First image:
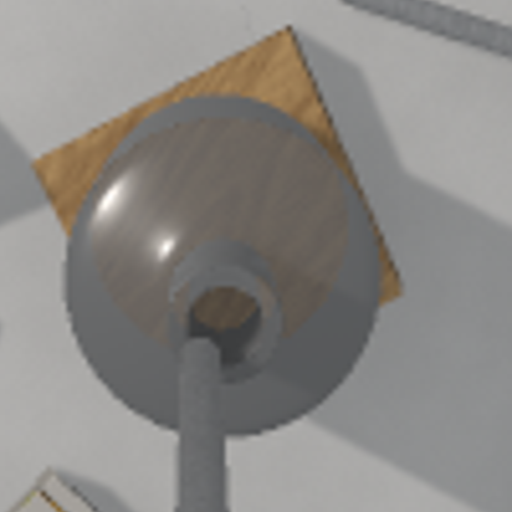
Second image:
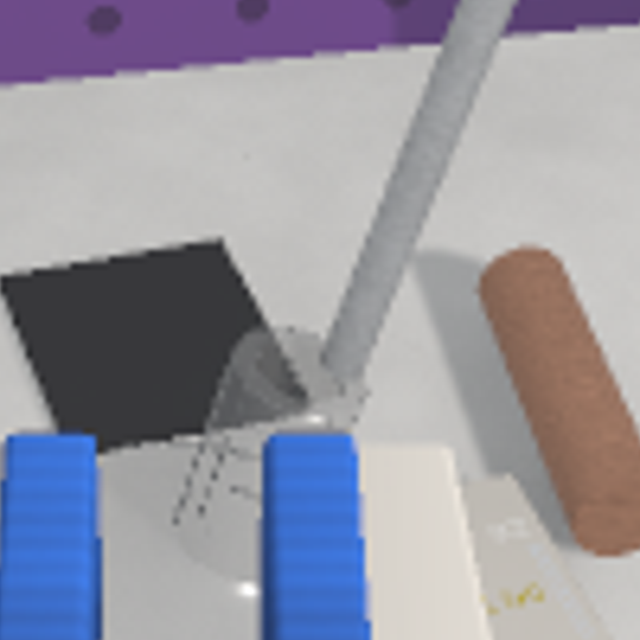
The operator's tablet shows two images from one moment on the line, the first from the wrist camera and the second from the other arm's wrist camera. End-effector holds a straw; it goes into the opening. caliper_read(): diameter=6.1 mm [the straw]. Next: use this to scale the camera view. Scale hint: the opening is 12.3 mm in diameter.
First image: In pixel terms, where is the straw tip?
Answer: (200, 356)
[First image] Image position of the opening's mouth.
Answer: (225, 326)
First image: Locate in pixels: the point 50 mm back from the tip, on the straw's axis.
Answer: (201, 443)
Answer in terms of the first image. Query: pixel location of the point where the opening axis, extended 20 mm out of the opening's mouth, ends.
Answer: (226, 352)
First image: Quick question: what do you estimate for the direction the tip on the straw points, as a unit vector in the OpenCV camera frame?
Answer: [0.00, -0.40, 0.92]
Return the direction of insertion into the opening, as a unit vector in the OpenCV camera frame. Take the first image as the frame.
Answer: [0.00, -0.38, 0.92]
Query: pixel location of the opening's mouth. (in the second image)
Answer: (301, 370)
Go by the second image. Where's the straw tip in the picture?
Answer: (340, 366)
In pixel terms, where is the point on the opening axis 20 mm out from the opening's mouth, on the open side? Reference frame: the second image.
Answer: (347, 251)
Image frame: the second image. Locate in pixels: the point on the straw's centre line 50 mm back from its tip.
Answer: (470, 44)
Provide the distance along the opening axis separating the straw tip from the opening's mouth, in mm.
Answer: 0.2 mm
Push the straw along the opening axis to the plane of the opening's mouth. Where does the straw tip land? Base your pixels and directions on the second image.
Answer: (340, 367)
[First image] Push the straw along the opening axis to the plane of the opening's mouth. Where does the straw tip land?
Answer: (200, 355)
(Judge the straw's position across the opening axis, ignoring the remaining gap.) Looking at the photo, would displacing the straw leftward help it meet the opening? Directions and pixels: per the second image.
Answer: Yes
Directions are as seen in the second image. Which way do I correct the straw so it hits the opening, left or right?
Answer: left
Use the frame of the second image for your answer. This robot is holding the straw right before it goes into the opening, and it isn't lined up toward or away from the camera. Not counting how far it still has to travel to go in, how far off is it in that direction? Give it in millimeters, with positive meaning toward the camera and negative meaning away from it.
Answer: -3.7 mm
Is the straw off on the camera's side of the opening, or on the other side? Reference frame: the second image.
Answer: the other side
